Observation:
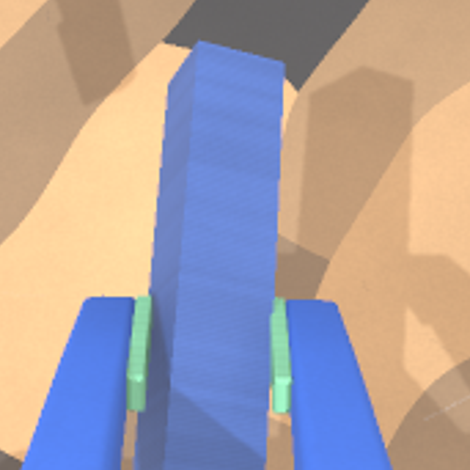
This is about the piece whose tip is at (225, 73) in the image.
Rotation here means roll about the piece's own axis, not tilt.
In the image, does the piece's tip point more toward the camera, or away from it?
away

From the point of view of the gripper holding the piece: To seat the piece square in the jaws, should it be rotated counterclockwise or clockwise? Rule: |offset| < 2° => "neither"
counterclockwise
